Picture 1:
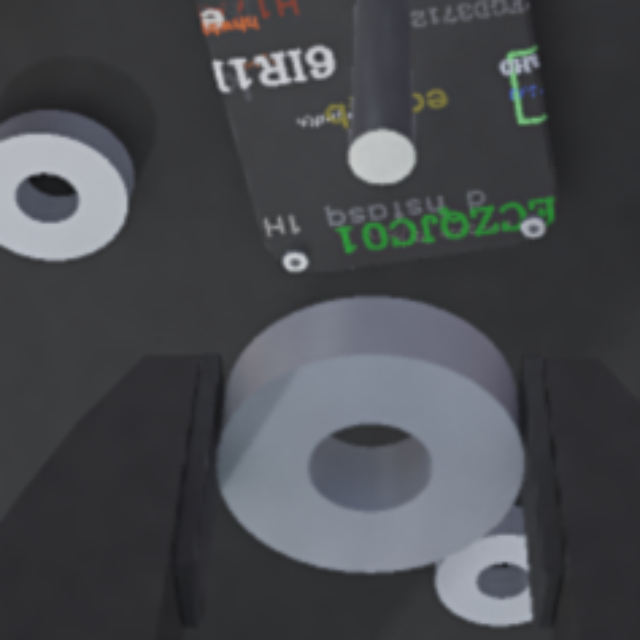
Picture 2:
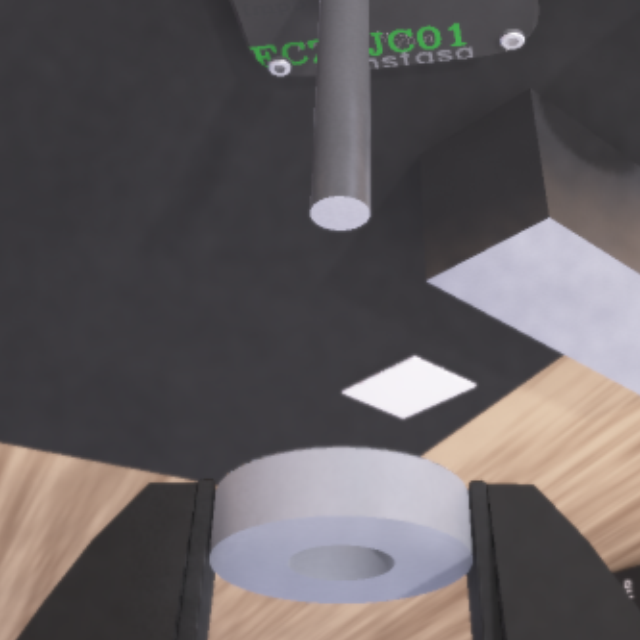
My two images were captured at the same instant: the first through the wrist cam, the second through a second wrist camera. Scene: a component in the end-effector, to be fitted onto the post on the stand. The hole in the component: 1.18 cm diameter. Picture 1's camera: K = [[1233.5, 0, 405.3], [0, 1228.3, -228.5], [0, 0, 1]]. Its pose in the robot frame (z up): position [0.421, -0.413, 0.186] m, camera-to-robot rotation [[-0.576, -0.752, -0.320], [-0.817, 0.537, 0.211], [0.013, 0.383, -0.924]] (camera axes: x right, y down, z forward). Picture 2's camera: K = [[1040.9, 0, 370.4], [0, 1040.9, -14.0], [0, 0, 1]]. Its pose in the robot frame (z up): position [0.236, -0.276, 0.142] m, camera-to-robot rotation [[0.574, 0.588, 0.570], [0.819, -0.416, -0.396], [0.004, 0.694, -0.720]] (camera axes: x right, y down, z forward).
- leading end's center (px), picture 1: (371, 404)
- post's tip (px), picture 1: (382, 157)
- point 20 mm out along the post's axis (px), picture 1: (381, 276)
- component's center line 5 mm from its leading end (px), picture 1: (370, 449)
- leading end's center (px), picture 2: (342, 496)
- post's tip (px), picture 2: (340, 213)
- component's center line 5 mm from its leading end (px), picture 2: (341, 543)
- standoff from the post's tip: 38 mm
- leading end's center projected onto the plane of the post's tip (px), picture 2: (346, 216)
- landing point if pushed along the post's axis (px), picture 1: (375, 152)
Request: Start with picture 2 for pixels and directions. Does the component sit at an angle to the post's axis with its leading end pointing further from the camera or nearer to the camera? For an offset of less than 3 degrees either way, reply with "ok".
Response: ok
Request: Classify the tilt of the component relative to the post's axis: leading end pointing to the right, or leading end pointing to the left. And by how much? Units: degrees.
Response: 0.0 degrees
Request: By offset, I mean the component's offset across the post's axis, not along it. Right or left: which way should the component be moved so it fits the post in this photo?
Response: left
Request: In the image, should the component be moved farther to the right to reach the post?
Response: No
